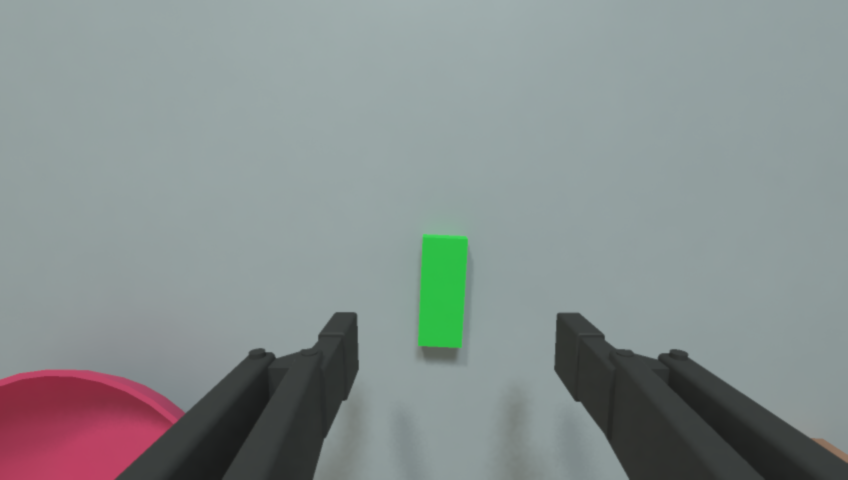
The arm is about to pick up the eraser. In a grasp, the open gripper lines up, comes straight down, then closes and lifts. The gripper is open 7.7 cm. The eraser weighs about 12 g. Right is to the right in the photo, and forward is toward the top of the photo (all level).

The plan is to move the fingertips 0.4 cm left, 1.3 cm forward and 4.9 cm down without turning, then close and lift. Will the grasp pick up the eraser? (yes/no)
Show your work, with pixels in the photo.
Open fingertips: (367, 280) and (518, 279)
Their height above the table: 0.7 cm
Way in: clear.
The fingers overlap it by 0.6 cm from their tips.
Width at the pads: 2.2 cm
Once gripped, the pads press on it head-on.
Weight: about 12 g
Center of mass: (442, 290), 0.6 cm horizontally from the middle of where it's gripped
The pads can hold that.
Answer: yes

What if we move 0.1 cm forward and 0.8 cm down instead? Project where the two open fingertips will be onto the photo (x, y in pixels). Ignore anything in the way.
(362, 331) and (548, 331)

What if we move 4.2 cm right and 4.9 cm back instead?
(462, 457) and (652, 458)
